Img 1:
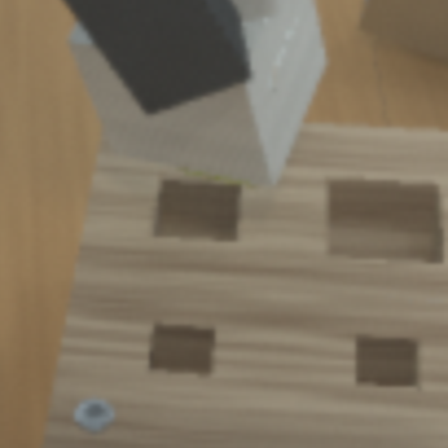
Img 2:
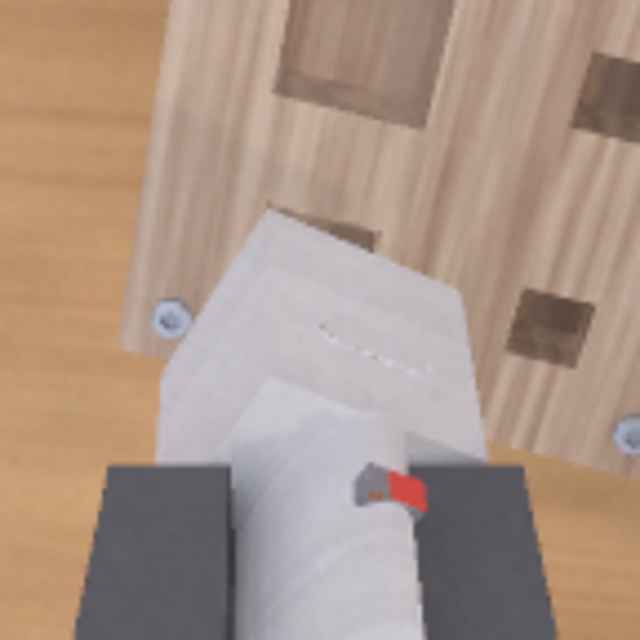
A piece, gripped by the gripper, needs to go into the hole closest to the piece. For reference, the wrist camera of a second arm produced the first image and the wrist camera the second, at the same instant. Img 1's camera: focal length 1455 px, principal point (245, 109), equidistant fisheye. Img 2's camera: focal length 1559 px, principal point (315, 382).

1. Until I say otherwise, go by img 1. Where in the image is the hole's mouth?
(198, 207)

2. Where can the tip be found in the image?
(233, 147)

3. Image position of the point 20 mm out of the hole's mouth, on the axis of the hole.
(200, 91)

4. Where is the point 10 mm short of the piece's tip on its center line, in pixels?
(218, 100)

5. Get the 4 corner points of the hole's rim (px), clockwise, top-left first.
(160, 176), (241, 182), (236, 239), (152, 233)

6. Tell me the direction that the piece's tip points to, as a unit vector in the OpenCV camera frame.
[0.17, 0.60, 0.78]

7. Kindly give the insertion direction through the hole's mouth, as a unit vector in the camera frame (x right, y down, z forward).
[-0.04, 0.77, 0.64]

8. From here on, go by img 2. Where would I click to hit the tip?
(305, 276)

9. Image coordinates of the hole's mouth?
(313, 269)

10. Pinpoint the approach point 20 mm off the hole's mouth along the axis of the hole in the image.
(279, 356)

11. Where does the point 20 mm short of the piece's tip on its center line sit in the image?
(311, 418)

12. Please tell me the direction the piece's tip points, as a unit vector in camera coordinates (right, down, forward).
[-0.03, -0.66, 0.75]

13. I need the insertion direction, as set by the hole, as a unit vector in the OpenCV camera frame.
[0.15, -0.46, 0.87]

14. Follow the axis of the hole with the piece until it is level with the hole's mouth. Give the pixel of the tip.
(322, 232)

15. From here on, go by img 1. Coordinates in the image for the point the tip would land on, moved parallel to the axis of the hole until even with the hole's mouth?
(230, 210)

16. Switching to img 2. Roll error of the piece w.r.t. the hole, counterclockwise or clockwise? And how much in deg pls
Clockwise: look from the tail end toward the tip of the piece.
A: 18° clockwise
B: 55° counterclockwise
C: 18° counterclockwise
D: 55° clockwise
A

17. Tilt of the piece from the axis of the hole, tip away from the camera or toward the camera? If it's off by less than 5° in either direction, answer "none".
toward

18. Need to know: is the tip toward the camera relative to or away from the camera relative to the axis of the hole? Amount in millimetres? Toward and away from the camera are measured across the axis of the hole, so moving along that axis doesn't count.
4.3 mm toward

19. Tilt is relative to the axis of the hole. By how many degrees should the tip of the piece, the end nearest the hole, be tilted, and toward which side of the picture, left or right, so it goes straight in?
14° to the right

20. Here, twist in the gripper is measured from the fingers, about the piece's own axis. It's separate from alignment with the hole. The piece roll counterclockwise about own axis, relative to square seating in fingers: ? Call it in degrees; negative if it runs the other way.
-29
